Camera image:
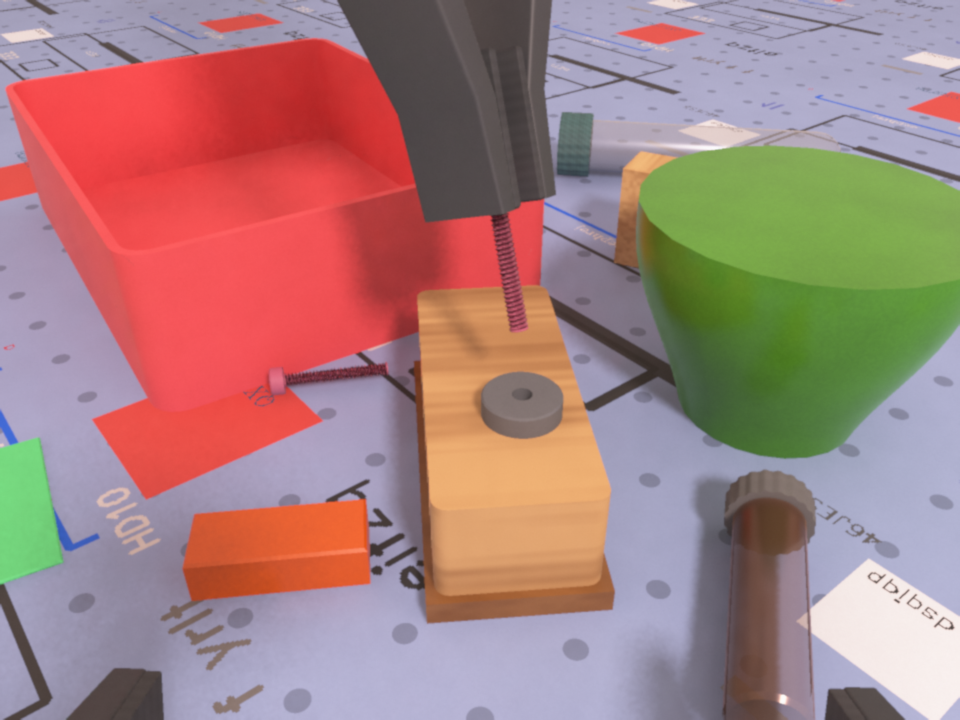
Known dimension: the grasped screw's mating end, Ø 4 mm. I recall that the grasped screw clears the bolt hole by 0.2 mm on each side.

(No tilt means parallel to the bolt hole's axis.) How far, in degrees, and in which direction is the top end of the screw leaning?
11° to the left
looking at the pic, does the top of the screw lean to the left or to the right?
left
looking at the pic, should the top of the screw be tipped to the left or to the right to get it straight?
right
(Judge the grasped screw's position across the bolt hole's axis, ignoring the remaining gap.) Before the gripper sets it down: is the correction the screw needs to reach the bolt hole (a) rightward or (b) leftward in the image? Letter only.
a
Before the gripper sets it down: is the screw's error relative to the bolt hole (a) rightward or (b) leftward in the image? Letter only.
b
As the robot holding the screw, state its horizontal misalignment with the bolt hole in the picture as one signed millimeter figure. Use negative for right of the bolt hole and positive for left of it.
+1.0 mm
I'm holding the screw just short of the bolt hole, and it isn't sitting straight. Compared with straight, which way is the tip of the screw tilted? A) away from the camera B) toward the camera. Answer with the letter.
B
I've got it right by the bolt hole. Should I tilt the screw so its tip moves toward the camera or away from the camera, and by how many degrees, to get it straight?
Tip away from the camera, 18°
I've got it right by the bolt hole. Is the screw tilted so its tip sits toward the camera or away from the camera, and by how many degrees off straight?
Tip toward the camera, 18°
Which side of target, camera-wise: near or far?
Far.
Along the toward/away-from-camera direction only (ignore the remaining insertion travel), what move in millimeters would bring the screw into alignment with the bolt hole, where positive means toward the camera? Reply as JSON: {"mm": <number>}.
{"mm": 0.6}
